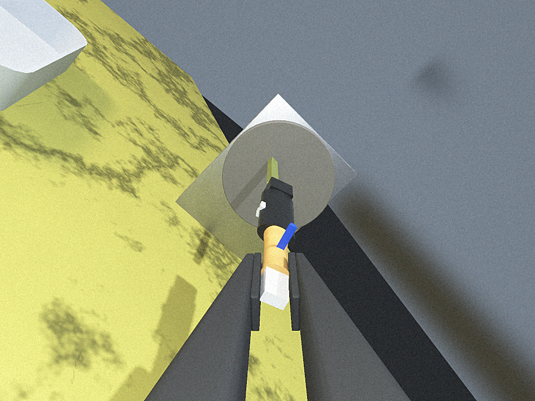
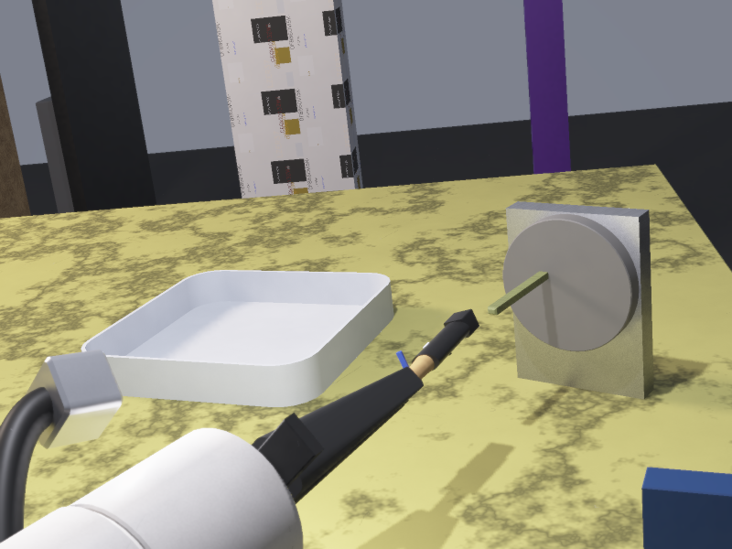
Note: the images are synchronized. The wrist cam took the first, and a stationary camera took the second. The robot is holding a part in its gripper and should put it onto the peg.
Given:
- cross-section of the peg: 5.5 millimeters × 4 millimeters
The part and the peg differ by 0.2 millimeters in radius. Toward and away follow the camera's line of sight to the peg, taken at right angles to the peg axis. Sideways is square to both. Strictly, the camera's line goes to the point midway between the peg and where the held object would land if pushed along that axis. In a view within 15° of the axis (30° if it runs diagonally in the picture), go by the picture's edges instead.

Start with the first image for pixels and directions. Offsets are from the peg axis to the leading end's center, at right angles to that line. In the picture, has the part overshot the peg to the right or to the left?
It has overshot to the right.

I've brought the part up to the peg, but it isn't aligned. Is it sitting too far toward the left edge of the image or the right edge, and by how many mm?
The right edge, 2 mm

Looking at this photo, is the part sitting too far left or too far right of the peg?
It's sitting too far right.

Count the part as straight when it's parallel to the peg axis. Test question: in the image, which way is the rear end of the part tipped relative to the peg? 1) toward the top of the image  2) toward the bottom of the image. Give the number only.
2

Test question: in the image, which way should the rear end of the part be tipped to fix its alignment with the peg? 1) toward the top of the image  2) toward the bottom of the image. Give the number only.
1

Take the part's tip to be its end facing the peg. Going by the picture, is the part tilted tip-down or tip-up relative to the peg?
tip-up

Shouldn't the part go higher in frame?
No

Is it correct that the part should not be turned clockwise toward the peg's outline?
No

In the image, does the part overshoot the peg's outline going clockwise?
No.

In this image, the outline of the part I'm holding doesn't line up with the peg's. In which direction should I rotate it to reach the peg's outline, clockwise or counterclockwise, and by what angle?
Clockwise, 18°.

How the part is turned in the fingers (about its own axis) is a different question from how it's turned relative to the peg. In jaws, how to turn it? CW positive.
-27°

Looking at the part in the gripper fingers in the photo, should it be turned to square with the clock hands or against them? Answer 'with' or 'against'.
against

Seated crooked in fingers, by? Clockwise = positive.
+27°
